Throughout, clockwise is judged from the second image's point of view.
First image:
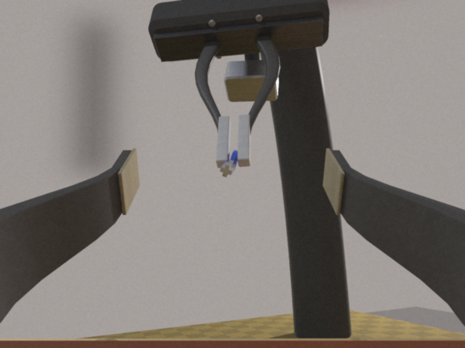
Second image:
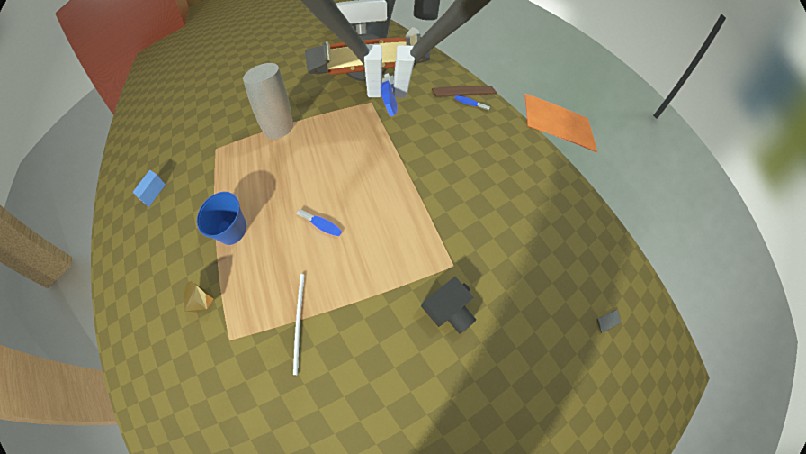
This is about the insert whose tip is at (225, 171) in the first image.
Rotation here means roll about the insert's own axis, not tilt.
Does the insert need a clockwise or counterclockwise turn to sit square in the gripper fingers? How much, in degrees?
22° clockwise
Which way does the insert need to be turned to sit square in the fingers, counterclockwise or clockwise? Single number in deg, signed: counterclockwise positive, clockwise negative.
-22
